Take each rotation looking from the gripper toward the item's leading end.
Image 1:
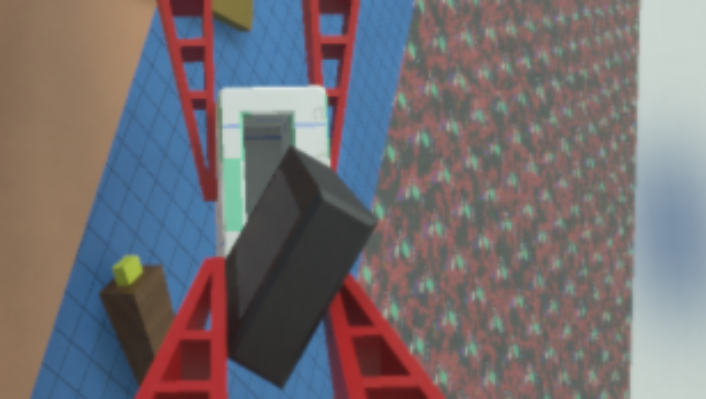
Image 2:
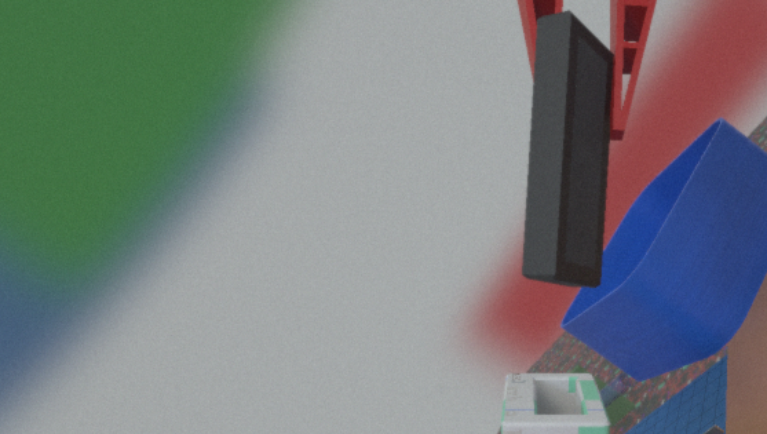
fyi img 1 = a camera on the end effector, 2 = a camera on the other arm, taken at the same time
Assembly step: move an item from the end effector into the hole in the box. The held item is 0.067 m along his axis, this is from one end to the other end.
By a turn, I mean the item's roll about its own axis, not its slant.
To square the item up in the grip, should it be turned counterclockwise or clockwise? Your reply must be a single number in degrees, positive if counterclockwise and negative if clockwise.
31
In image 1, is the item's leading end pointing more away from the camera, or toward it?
Away
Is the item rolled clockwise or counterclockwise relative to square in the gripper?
Clockwise
